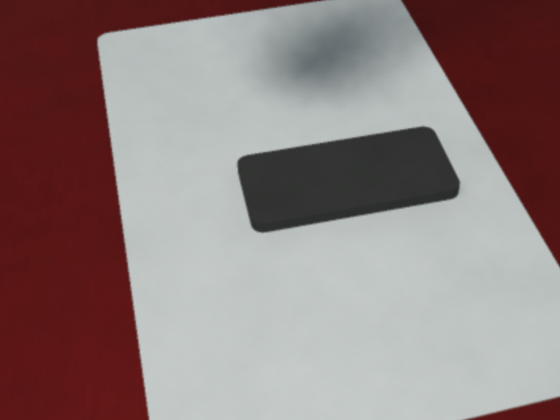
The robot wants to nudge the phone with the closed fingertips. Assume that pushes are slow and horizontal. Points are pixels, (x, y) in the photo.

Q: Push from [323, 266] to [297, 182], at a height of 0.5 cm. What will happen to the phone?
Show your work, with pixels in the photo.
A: In the photo, it goes mostly up.
The center of mass is at [347, 176].
The push's line passes left of the center of mass.
Pushing up, left of the center of mass, turns it clockwise.
Answer: It slides, and turns clockwise by about 35° (seen from above).
